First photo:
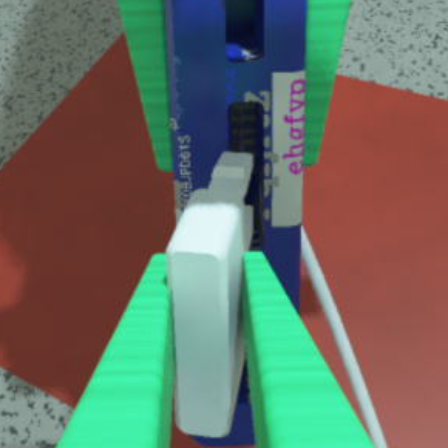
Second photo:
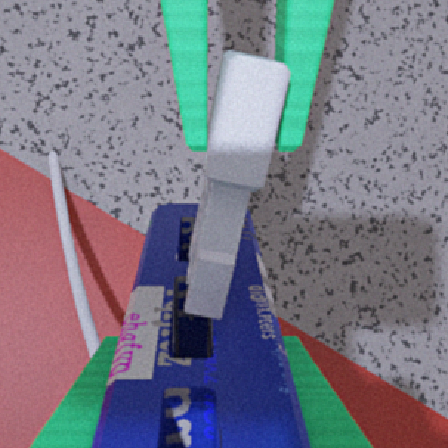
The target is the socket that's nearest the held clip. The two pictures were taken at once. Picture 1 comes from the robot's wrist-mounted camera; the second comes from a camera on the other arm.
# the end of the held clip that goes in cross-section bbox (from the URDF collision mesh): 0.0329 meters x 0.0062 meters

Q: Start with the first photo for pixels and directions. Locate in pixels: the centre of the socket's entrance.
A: [246, 179]
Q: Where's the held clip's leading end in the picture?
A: [237, 217]
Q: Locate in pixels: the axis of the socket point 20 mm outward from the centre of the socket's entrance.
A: [253, 226]
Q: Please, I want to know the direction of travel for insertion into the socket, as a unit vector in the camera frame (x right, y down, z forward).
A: [-0.01, -0.37, 0.93]
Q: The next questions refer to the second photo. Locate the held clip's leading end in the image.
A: [203, 283]
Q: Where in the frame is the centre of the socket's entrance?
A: [191, 311]
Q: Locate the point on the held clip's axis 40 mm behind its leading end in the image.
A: [251, 65]
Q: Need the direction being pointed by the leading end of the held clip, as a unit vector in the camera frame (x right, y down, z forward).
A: [-0.20, 0.94, 0.28]
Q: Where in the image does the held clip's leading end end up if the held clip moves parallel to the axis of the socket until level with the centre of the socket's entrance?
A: [203, 294]
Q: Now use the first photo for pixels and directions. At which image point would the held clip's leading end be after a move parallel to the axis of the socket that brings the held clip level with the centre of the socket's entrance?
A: [237, 212]
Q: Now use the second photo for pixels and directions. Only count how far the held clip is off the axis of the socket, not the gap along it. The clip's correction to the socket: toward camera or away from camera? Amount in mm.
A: Toward camera, 7.7 mm.
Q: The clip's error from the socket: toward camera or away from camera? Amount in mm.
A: Away from camera, 7.7 mm.
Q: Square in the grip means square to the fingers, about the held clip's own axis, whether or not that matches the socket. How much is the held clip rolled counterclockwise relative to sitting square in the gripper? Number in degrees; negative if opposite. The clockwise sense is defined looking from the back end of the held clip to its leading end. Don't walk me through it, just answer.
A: 0
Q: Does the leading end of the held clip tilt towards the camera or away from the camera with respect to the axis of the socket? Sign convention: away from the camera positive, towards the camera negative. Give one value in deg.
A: -1
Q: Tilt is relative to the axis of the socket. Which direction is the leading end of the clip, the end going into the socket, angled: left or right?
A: left
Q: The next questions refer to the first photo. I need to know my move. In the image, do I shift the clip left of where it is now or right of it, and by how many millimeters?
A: Right of it, 2.8 mm
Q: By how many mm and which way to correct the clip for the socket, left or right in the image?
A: 2.8 mm right
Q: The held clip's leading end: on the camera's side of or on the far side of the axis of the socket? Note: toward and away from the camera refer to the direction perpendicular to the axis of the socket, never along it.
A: Far side
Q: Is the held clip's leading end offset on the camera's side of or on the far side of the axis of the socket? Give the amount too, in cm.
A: Far side, 0.74 cm
